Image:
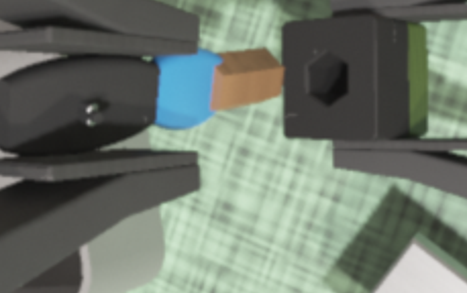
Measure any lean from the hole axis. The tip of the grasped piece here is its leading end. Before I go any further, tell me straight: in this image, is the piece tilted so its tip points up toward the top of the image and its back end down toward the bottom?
Yes
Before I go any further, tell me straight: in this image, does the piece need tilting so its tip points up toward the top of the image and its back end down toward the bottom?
No
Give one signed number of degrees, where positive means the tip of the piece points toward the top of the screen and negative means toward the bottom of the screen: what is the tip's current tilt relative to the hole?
7
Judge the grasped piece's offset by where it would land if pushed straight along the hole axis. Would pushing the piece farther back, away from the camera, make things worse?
No
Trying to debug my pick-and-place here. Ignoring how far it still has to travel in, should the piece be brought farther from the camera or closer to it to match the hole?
Farther
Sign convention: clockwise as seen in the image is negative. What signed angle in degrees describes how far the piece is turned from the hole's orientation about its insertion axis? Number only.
-16
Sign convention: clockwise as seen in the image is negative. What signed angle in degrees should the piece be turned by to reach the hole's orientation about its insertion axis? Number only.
16
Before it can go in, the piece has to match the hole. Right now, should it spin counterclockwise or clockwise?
counterclockwise
